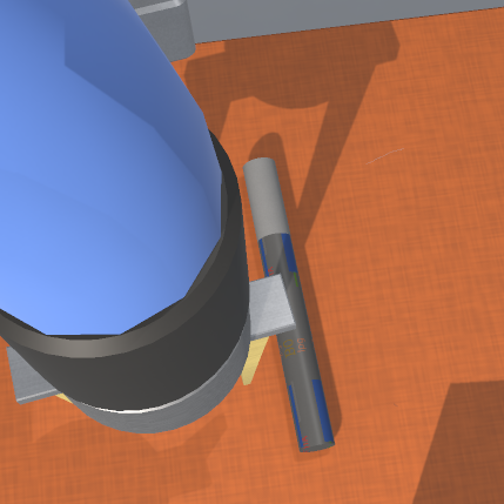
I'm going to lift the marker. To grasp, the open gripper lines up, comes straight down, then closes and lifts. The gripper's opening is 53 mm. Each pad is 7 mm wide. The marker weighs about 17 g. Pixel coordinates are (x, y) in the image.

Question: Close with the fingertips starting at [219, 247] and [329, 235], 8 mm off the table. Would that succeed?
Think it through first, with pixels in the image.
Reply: Way in: clear.
The fingers overlap it by 9 mm from their tips.
Width at the pads: 16 mm
Once gripped, the pads press on it head-on.
Weight: about 17 g
Center of mass: [286, 298], 29 mm horizontally from the middle of where it's gripped
The pads can hold that.
Answer: Yes.
